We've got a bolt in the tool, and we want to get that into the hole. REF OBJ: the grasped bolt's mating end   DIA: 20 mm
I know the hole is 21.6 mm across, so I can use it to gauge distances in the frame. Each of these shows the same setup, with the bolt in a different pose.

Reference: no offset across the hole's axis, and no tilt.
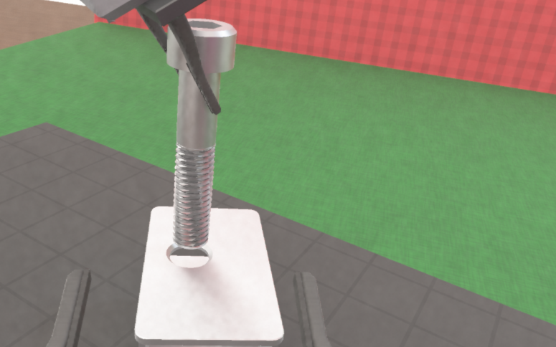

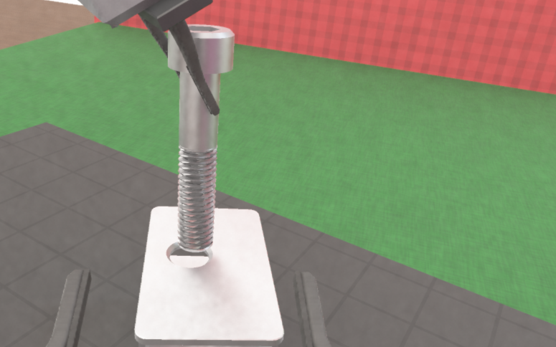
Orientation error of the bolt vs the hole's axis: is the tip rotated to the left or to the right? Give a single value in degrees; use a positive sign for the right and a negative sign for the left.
1.6
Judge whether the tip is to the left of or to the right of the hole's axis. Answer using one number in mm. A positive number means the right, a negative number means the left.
3
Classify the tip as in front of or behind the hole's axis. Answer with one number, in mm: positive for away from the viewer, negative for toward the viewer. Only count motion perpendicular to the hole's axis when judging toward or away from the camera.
1
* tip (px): (195, 243)
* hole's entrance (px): (189, 253)
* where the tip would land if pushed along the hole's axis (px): (194, 252)
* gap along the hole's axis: 6 mm

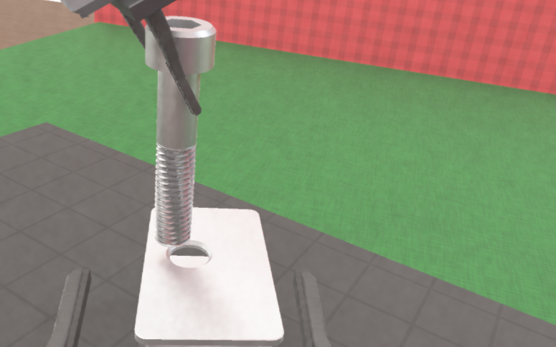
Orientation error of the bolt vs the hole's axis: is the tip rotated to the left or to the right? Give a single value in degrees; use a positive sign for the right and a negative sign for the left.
-0.1
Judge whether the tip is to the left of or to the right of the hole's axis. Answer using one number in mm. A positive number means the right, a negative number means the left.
-10
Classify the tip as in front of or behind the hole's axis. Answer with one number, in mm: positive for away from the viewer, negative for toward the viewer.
1
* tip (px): (172, 237)
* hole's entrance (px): (189, 253)
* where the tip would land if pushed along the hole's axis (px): (172, 251)
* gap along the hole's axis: 10 mm

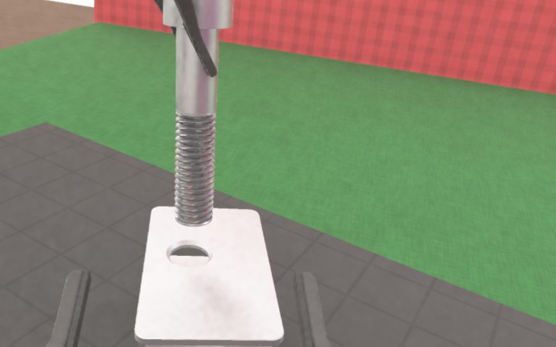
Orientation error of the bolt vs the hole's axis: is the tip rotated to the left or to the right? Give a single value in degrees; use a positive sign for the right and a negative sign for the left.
1.9
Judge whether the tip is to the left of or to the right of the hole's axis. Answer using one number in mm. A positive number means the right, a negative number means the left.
1
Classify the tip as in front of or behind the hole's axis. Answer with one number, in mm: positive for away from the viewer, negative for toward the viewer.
-7
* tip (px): (193, 218)
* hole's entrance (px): (189, 253)
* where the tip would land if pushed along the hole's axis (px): (191, 261)
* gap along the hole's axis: 27 mm

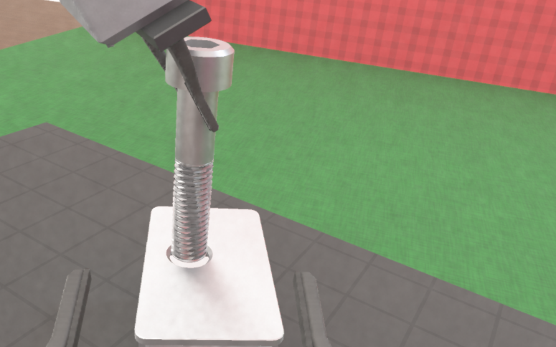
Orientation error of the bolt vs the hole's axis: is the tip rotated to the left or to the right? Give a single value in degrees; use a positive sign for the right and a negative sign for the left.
0.0
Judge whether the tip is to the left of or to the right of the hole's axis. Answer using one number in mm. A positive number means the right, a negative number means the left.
0
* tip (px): (189, 252)
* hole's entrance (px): (189, 253)
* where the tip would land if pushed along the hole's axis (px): (188, 253)
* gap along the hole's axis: 0 mm

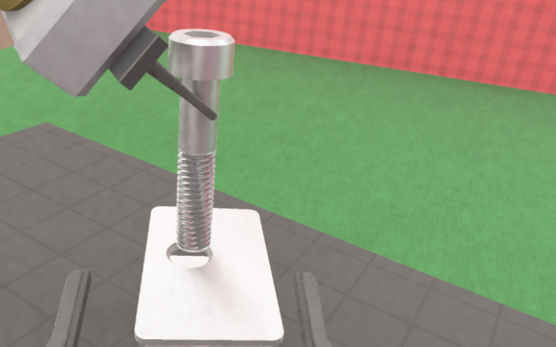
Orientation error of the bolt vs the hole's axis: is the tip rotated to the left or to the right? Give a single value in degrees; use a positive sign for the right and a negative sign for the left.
0.9
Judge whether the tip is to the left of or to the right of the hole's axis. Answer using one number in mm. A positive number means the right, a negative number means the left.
2
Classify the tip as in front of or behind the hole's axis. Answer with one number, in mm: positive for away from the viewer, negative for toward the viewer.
5
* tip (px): (193, 243)
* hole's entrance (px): (189, 253)
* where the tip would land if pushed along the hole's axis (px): (193, 247)
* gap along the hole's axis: 3 mm

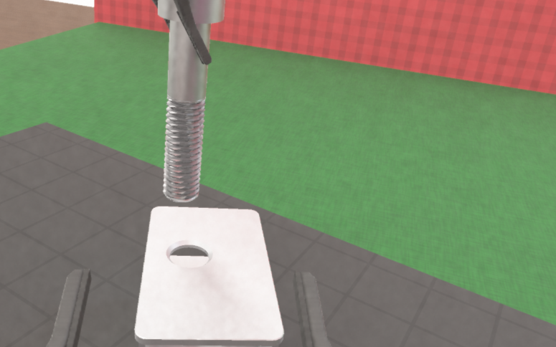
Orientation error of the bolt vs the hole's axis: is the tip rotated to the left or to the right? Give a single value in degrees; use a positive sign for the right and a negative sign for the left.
-0.5
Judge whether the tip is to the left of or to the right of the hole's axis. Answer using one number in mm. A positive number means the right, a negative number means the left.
-6
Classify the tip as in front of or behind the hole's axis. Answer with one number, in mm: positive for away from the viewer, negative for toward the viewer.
17
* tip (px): (181, 193)
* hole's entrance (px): (189, 253)
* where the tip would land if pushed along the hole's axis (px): (179, 235)
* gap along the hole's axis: 28 mm

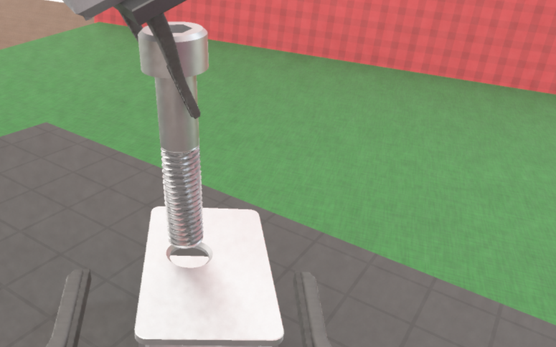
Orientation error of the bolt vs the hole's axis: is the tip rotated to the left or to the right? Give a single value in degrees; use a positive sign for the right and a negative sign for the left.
5.4
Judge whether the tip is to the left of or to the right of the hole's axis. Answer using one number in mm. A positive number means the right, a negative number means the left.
-2
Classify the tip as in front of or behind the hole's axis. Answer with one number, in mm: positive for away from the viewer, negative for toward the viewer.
4
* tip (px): (185, 238)
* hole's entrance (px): (189, 253)
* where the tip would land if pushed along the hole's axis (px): (185, 248)
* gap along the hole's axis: 7 mm
